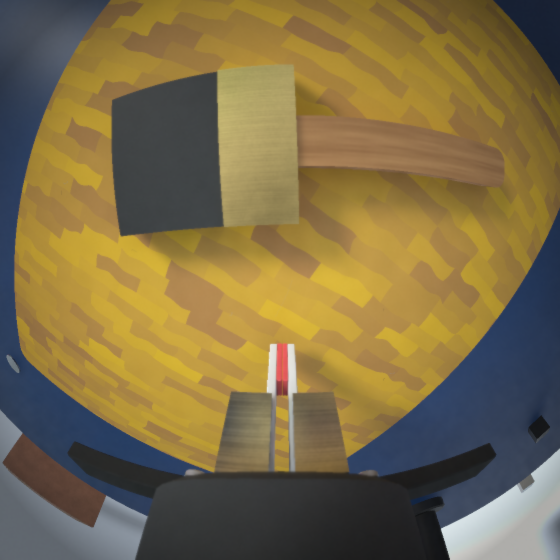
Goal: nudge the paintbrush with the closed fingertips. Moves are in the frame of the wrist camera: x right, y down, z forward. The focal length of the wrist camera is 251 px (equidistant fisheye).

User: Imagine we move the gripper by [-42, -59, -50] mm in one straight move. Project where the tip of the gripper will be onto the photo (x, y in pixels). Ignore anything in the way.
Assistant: [137, 187]

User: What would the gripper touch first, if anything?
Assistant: Nothing
